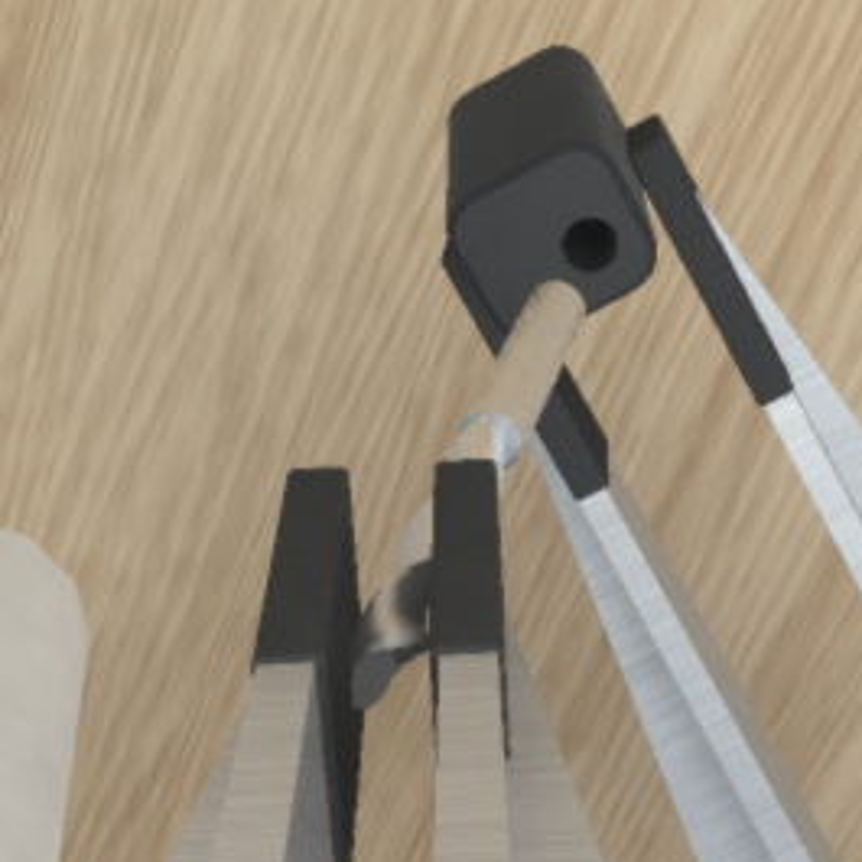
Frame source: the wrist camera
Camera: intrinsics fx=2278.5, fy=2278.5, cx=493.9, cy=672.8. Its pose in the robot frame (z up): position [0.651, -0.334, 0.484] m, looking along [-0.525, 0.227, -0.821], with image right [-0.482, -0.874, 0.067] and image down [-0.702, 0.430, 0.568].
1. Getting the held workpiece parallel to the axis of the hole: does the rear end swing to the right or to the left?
Right
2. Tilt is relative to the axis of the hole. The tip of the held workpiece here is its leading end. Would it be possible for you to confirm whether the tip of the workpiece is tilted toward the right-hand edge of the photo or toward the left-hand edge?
It is tilted toward the right-hand edge.
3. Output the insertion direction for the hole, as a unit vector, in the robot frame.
[-0.13, 0.01, -0.99]
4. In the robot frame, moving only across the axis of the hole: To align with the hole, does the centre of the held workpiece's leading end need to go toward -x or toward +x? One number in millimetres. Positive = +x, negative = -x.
-2.5
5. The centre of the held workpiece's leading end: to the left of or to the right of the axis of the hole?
Left
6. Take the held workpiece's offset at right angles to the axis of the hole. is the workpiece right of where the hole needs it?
no
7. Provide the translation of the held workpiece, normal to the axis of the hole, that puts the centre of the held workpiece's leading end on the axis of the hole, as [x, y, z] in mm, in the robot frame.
[-2.5, -3.8, 0.3]
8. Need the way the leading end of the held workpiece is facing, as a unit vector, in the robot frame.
[-0.20, -0.19, -0.96]
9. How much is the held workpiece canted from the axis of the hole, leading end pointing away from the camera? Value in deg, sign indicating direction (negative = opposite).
0
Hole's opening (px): [590, 245]
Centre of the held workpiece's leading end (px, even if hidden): [557, 306]
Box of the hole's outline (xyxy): [561, 217, 618, 272]
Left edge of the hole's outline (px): [561, 249]
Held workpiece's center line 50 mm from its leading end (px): [453, 515]
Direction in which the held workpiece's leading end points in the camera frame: [0.20, -0.49, 0.85]
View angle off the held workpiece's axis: 23 degrees
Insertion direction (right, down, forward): [-0.02, -0.47, 0.88]
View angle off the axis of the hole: 18 degrees
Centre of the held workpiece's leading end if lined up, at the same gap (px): [601, 309]
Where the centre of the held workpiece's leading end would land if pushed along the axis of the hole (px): [549, 242]
